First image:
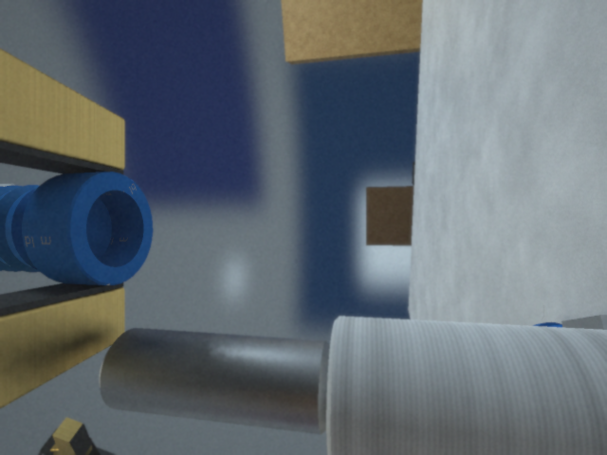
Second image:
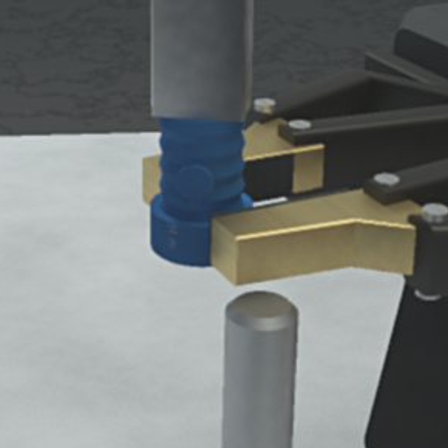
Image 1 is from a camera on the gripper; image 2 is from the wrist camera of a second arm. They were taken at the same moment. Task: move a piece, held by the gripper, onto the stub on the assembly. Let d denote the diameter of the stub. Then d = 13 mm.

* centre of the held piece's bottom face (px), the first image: (118,228)
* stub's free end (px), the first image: (121,366)
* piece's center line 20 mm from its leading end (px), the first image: (25,228)
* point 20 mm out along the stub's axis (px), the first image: (27,357)
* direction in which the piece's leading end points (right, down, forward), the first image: [0.98, 0.00, -0.21]
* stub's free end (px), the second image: (262,304)
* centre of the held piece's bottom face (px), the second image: (201,244)
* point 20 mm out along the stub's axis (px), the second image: (266,199)
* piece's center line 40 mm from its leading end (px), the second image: (202,45)
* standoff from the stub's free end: 0.8 mm
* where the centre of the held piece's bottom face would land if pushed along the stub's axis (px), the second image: (201,248)
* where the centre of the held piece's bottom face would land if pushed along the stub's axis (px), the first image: (122,228)
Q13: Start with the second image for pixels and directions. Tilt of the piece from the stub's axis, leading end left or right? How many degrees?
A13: right, 1 degree
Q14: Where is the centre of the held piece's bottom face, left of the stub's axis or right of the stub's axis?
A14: left
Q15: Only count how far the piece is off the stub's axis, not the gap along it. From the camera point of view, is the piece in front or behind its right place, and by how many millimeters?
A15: Behind, 21.0 mm
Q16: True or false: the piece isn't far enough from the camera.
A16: False
